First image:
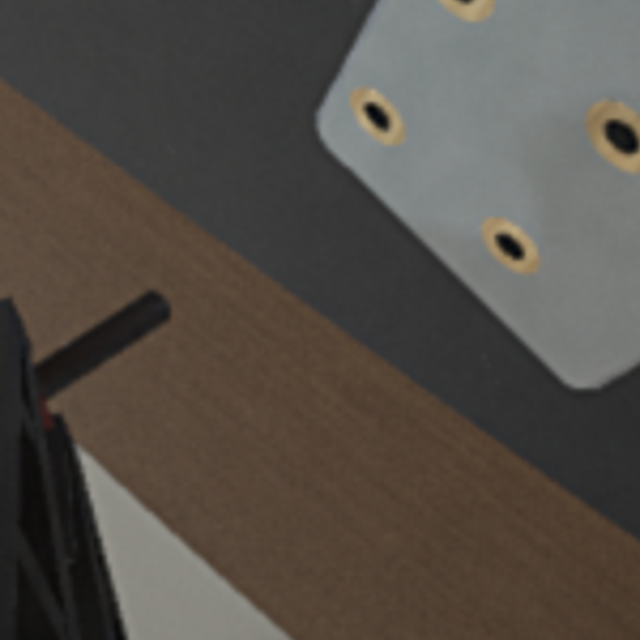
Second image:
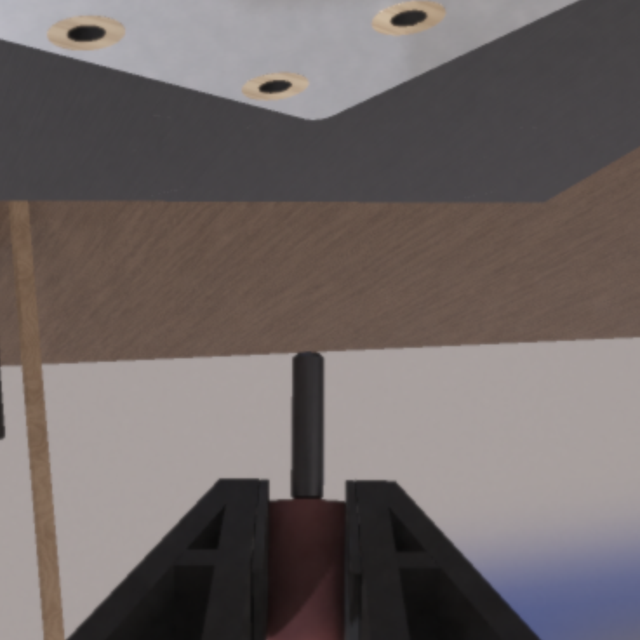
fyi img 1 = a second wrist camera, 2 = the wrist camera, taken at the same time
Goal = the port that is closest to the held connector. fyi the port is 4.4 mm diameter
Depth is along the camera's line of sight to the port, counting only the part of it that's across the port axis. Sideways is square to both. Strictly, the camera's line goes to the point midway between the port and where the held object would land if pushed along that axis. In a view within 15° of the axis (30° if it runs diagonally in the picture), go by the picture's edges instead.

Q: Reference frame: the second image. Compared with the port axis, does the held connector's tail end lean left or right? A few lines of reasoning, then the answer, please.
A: Tip at (308, 353)
30 mm back along its center line: (306, 603)
If it were straight, that would be at (339, 601)
The difference has a component of 33.6 px left
At about 8.47 px/mm, that's 33.6 / 8.47 = 4.0 mm
Its tail end leans asin(4.0 / 30) = 8° that way, so its tip points right
=> left
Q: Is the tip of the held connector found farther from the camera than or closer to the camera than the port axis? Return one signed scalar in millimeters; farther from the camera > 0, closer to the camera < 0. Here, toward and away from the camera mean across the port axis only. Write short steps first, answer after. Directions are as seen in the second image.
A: The second image: tip at (308, 353), port at (275, 86)
The first image: tip at (162, 302), port at (377, 116)
Let g be the gap along the axis, d the offset away from the second image's camera, and s the offset to the right in the second image
s ≈ 0.0 mm
In the second image it looks 32.3 mm out along the axis: 0.92 g + 0.38 d = 32.3
In the first image it looks -0.4 mm across the axis (down is positive): -0.57 d + 0.82 s = -0.4
Solving: g = 34.8 mm, d = 0.7 mm
=> 0.7
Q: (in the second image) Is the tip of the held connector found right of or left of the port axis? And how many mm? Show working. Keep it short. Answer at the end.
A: Tip at (308, 353), port at (275, 86)
Gap along the axis ≈ 34.7 mm
Pushed straight in, it lands at (275, 88)
Its miss has a component of 0.3 px left
Scale that way ≈ 7.84 px/mm
Offset = 0.3 / 7.84 = 0.0 mm
=> 0.0 mm
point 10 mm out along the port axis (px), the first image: (322, 167)
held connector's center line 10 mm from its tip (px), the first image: (88, 351)
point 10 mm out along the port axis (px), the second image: (284, 160)
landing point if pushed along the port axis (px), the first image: (373, 115)
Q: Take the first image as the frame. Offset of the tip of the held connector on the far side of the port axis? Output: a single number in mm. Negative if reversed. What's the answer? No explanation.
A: 0.6
